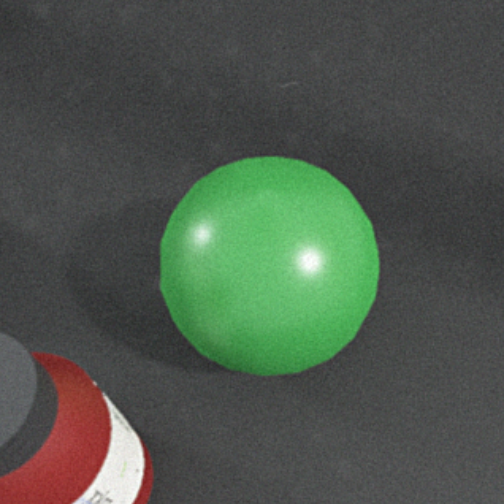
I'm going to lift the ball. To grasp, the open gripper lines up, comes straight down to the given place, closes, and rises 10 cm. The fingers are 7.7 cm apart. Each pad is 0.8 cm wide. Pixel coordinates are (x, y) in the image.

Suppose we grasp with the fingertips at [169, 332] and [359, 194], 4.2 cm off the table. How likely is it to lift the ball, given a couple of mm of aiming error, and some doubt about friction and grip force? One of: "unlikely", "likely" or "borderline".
likely
